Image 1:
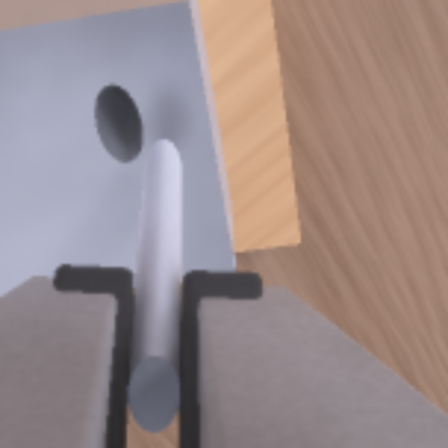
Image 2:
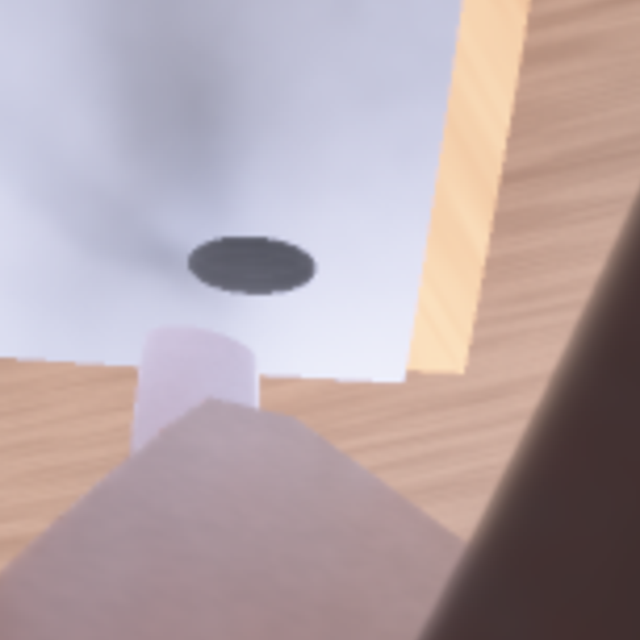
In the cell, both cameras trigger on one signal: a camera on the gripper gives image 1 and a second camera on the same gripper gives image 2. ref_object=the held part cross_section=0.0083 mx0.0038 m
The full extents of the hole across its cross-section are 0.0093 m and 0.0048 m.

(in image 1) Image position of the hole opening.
(119, 124)

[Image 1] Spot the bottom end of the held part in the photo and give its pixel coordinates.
(162, 175)

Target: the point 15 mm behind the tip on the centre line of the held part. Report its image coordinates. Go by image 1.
(158, 270)

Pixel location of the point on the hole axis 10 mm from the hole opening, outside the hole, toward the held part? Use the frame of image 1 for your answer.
(112, 177)

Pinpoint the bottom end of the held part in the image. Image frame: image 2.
(200, 351)

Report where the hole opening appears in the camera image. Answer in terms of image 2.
(251, 265)

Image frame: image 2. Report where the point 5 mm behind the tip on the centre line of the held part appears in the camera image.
(198, 391)

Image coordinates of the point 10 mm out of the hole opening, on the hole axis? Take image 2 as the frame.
(252, 338)

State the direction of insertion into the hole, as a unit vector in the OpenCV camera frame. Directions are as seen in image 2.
[-0.01, -0.48, 0.88]

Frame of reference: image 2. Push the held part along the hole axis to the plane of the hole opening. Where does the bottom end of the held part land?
(202, 311)

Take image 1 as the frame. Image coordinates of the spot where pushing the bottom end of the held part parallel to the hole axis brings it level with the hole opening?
(163, 146)

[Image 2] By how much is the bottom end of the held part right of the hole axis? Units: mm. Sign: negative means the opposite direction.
-3

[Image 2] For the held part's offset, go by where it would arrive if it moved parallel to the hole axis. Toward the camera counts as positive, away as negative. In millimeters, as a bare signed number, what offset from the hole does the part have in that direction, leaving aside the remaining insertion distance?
-4

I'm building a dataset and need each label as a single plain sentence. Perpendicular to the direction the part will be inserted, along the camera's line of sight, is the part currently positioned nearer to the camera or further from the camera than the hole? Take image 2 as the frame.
It is positioned further from the camera.

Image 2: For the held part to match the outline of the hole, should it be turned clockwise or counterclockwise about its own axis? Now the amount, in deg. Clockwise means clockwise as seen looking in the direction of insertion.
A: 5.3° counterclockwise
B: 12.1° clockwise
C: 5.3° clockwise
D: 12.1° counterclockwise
D
